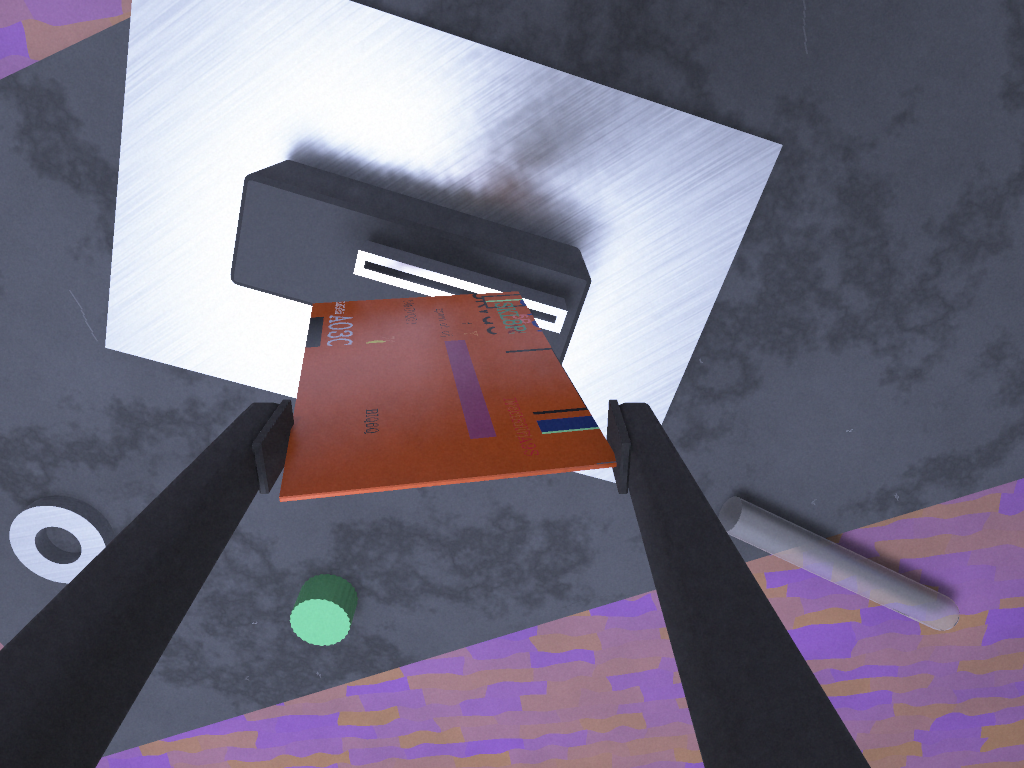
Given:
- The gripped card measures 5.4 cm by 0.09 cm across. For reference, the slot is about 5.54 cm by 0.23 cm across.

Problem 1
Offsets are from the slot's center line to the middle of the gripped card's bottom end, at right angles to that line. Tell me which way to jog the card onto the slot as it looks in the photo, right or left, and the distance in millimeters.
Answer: Right, 10.7 millimeters
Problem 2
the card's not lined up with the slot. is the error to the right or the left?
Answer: to the left
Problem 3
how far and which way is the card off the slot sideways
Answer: 10.7 mm left
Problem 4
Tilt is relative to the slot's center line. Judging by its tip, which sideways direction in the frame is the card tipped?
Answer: Left
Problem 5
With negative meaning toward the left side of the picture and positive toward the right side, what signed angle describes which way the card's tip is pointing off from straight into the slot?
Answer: -11.2°
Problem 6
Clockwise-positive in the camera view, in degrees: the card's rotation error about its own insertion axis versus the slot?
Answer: -16.8°
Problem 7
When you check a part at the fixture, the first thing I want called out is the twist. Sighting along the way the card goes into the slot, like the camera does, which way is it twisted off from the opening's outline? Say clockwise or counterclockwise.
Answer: counterclockwise
